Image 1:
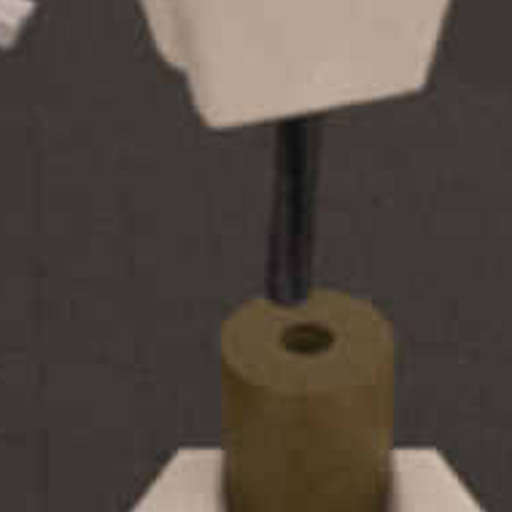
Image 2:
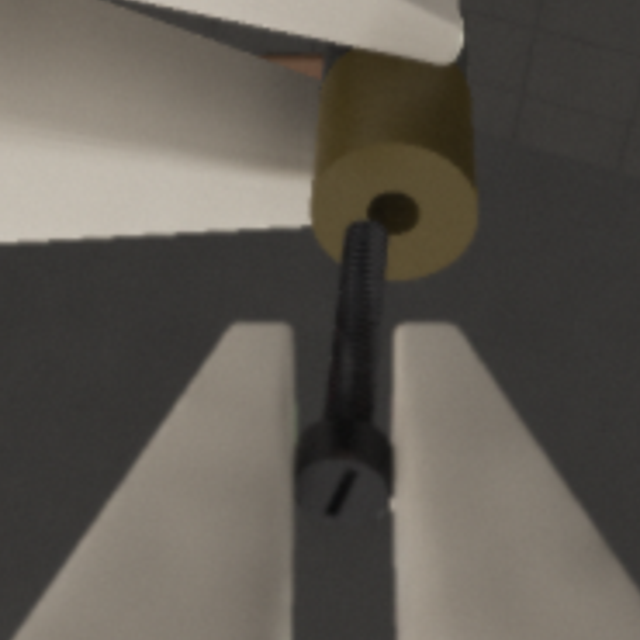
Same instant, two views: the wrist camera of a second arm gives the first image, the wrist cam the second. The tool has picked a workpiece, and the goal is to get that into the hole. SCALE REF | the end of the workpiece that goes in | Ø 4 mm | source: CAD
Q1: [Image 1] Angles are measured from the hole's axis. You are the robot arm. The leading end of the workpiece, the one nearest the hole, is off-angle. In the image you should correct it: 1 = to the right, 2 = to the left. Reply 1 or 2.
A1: 1

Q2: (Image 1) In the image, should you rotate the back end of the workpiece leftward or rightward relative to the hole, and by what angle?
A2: Leftward, 3°

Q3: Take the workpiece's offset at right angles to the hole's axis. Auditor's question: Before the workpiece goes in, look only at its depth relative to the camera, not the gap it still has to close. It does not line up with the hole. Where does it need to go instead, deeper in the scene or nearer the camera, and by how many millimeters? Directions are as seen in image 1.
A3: Deeper in the scene, 3.0 mm

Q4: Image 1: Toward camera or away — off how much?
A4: 3.0 mm toward the camera.

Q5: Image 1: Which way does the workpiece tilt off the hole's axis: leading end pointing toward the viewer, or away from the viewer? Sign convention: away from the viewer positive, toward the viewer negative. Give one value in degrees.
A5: +1

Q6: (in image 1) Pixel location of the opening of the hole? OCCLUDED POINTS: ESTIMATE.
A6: (307, 338)

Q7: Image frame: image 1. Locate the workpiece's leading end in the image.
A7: (287, 295)

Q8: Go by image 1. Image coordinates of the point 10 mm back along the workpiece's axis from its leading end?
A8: (293, 192)

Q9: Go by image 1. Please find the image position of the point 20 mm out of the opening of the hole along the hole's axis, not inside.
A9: (307, 133)

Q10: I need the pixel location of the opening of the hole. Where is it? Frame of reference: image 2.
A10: (393, 213)

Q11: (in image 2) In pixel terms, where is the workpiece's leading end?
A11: (366, 235)

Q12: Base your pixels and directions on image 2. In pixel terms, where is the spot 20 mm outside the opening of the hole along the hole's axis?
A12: (390, 367)

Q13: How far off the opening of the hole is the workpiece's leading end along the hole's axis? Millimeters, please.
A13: 6.4 mm

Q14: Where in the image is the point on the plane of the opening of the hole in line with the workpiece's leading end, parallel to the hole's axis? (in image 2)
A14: (368, 190)

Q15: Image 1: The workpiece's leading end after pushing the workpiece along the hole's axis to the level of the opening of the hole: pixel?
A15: (288, 359)
